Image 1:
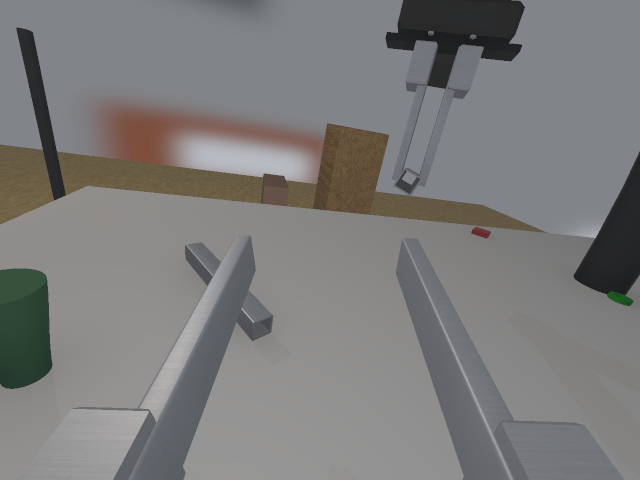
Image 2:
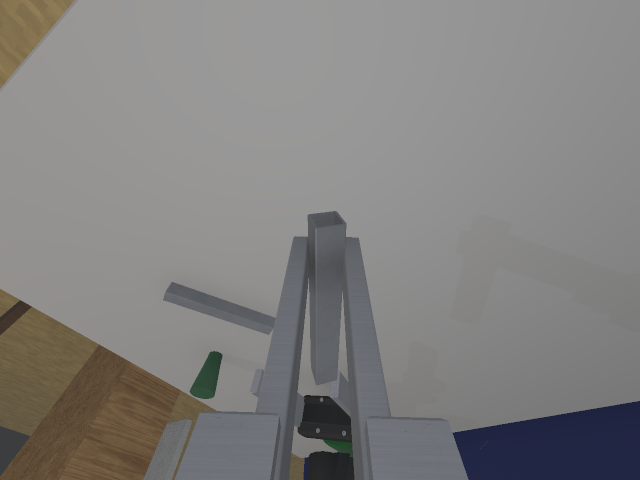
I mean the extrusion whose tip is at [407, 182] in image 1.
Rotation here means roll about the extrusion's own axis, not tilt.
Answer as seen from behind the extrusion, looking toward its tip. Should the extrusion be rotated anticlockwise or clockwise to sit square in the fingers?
Clockwise
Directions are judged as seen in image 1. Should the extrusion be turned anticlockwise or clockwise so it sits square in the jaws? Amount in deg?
Anticlockwise, 18°
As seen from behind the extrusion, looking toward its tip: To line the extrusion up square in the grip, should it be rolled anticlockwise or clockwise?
Clockwise
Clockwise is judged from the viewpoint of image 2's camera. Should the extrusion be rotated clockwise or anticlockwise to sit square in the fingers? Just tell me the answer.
Clockwise
